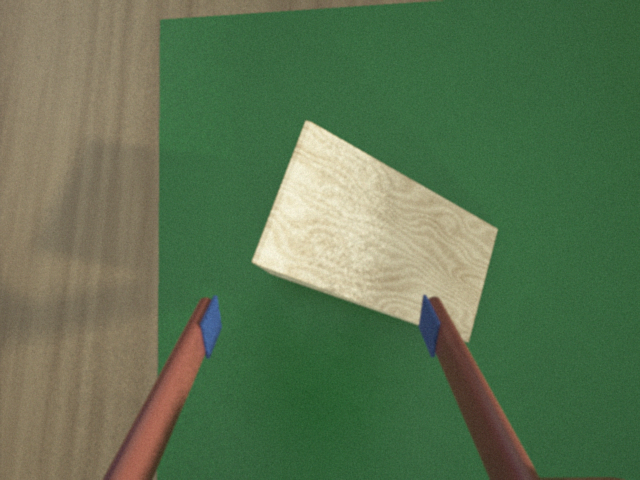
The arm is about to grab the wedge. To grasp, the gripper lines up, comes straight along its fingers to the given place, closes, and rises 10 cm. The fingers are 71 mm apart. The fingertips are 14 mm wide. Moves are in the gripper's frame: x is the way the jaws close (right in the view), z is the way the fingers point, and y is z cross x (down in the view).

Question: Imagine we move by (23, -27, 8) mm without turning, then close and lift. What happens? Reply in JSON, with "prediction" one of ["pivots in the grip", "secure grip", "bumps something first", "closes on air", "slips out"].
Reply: {"prediction": "closes on air"}

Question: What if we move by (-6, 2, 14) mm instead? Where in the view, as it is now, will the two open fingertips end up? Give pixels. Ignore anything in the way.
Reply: (213, 295) and (394, 294)

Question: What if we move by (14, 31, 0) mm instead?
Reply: (264, 377) and (446, 376)

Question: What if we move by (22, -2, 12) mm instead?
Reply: (284, 289) and (470, 288)

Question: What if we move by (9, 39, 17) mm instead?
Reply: (260, 360) and (419, 359)
